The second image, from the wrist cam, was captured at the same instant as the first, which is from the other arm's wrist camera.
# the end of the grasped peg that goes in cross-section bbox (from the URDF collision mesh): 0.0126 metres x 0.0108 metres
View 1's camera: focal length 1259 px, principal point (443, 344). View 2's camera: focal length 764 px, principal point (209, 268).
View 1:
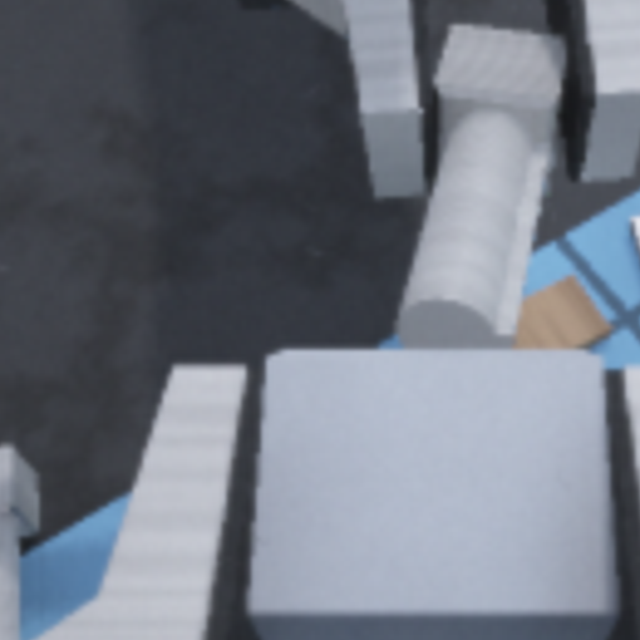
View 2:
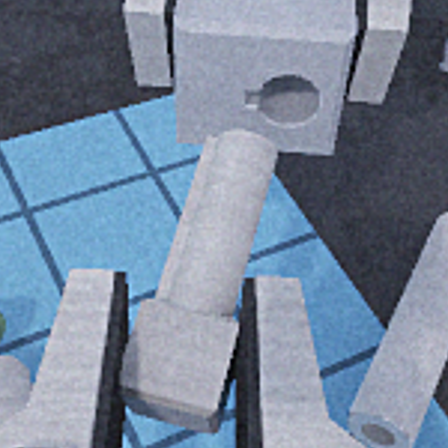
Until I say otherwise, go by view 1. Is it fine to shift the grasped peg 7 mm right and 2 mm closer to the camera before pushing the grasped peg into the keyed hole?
No. That move goes the wrong way. Tilt the grasped peg's tail end 10° left and 15° closer to the camera, pivoting on its leading end. Shift the grasped peg 7 mm left and 2 mm closer to the camera. Then push it straight in.
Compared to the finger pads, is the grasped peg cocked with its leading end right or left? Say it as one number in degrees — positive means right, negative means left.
-14
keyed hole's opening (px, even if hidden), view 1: (381, 409)
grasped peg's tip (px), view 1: (446, 335)
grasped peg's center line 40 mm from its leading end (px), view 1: (499, 112)
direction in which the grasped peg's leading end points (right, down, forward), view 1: [-0.17, 0.72, -0.67]
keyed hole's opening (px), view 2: (288, 102)
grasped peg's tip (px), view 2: (247, 148)
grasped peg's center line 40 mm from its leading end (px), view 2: (182, 364)
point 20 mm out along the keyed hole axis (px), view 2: (284, 182)
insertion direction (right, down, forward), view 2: [0.10, -0.78, 0.61]
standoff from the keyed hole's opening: 10 mm
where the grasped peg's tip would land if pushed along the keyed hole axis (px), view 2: (251, 110)
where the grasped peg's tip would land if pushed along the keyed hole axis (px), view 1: (446, 420)
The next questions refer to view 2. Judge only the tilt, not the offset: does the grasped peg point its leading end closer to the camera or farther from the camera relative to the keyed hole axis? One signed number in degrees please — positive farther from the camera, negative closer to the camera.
-15
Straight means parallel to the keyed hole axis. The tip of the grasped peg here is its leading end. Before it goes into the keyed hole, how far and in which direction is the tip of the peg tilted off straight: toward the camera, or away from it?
15° toward the camera
